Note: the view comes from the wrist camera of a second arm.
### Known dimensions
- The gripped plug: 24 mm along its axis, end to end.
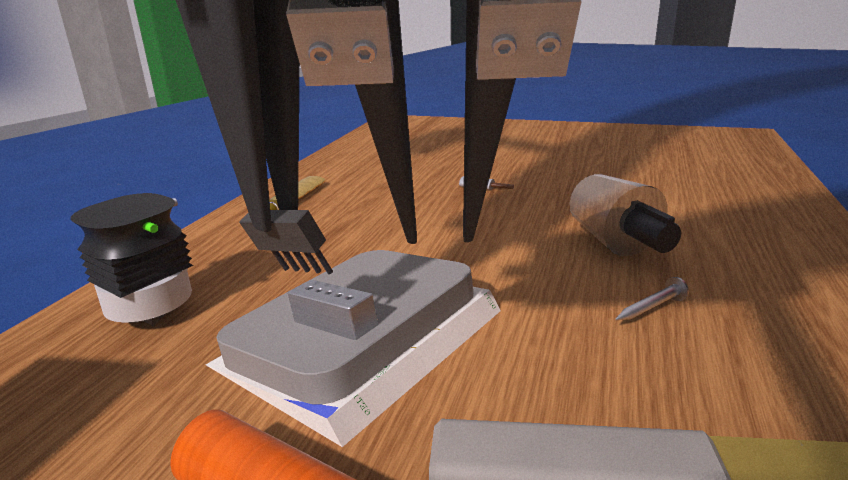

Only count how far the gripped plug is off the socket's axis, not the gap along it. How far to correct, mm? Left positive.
-5.2 mm

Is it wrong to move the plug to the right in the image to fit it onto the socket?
No

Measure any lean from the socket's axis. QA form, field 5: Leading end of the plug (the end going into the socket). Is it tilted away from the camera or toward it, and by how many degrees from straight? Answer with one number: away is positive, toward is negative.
12°

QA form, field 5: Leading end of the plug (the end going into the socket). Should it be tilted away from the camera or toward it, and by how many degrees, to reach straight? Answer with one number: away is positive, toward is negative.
-12°

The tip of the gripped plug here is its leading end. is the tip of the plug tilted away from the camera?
yes

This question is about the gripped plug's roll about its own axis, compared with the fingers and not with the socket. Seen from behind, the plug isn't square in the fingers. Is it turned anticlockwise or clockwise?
anticlockwise

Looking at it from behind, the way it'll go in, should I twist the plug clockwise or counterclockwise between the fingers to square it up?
clockwise

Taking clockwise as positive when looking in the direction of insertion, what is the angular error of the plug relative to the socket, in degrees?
-6°

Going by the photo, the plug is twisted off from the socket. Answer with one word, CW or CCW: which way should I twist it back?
CW

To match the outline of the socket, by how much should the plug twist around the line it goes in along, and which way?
Clockwise, 6°.

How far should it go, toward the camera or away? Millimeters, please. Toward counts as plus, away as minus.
-6.0 mm

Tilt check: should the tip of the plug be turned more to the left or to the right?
left

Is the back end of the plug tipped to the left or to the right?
left

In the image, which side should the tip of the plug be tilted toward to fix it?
Left
